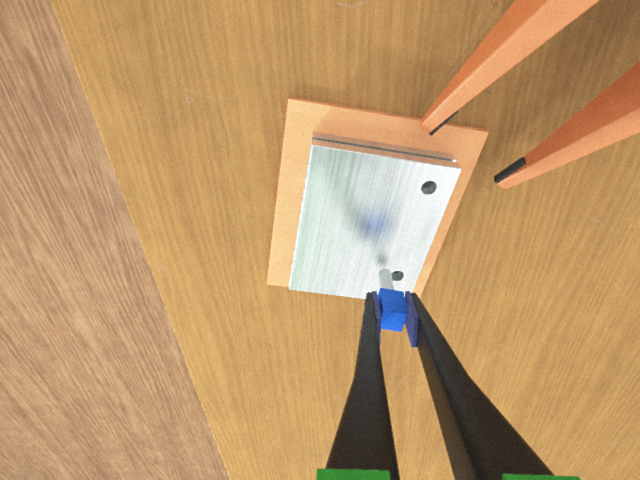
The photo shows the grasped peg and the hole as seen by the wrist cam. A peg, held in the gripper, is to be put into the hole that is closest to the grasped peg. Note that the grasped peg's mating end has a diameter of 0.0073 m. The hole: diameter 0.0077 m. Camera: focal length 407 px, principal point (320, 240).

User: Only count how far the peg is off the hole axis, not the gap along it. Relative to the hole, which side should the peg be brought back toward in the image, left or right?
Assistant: Right
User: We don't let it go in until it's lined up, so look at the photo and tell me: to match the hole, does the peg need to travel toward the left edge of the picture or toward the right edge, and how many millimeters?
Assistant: Toward the right edge, 6.6 mm
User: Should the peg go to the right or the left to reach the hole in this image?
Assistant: The right
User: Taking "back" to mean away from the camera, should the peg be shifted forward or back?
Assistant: back
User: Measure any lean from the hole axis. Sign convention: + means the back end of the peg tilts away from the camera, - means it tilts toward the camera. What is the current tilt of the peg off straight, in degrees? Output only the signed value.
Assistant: -5
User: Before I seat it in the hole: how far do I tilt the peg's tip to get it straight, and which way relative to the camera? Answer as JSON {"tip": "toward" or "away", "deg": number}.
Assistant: {"tip": "toward", "deg": 5}
